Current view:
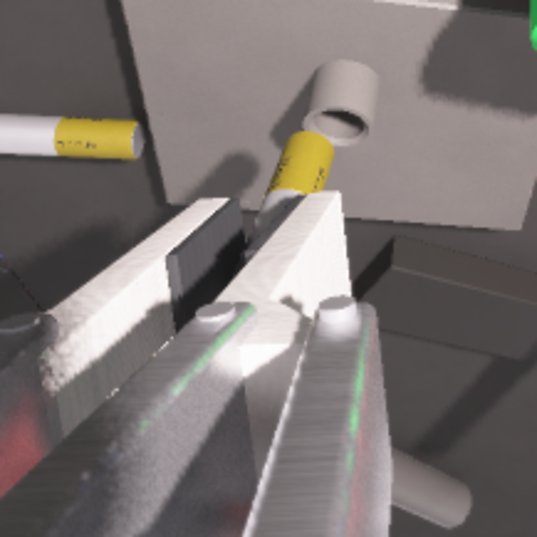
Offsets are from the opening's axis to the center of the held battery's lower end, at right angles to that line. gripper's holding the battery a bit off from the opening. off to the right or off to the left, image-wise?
to the left
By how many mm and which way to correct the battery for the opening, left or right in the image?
5.4 mm right
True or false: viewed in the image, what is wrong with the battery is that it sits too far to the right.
False
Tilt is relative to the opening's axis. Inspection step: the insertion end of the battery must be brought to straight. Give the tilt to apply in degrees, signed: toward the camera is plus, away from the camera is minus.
16°
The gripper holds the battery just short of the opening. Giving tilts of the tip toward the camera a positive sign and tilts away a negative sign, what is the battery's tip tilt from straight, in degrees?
-16°
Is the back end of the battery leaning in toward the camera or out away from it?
toward
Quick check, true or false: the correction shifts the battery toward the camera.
False
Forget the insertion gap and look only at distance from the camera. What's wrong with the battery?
Too close to the camera.
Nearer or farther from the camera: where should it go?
farther
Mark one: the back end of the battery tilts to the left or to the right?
left
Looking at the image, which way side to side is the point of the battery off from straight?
Right
